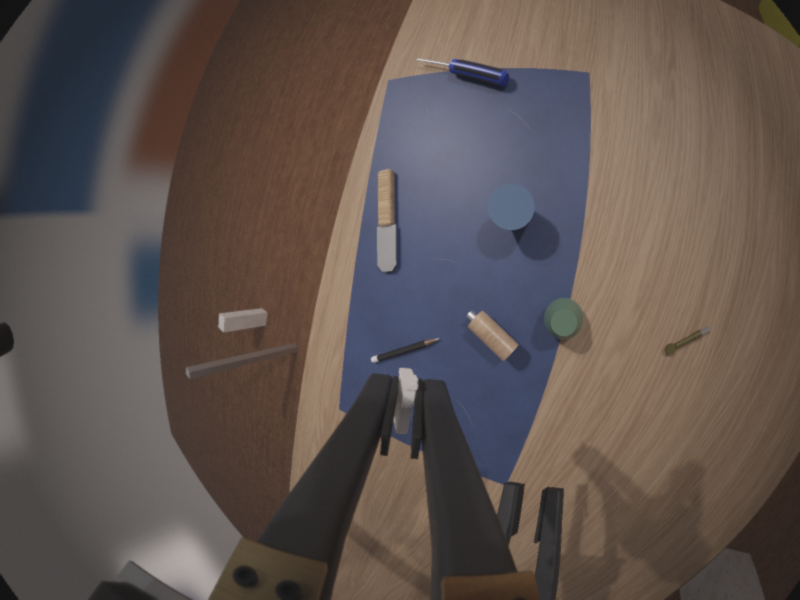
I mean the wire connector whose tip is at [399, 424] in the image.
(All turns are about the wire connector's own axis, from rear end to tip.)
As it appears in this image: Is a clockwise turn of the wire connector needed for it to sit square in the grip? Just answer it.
yes
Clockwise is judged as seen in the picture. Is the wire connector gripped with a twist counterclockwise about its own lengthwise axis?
yes
